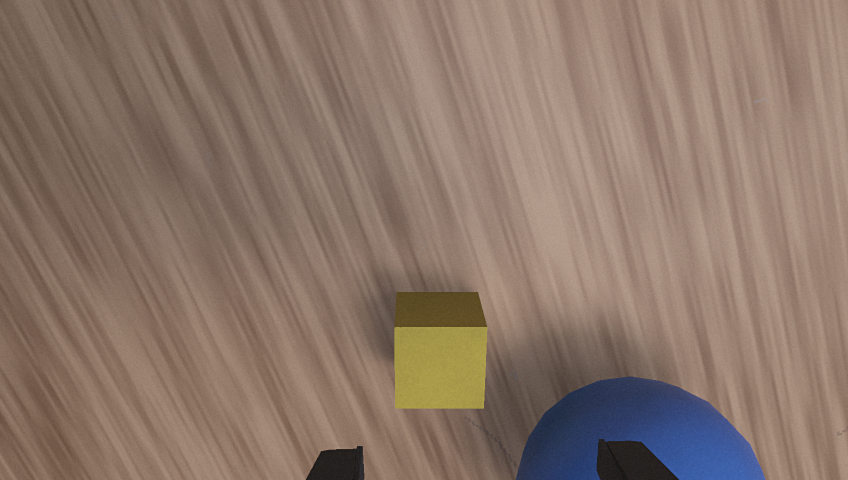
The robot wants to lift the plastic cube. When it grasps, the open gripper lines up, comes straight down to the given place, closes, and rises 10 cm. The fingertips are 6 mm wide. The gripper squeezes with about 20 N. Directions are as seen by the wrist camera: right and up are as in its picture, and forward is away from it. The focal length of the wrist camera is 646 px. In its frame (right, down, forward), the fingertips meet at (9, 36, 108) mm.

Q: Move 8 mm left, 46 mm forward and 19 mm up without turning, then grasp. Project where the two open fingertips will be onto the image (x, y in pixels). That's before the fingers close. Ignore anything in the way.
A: (349, 314) and (513, 310)

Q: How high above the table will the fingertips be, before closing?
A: 10 mm

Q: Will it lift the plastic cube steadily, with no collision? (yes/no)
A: yes

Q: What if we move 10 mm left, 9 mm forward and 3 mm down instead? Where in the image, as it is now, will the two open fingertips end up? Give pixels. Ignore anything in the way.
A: (313, 463) and (529, 456)

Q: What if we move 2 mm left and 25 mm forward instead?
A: (363, 419) and (552, 414)
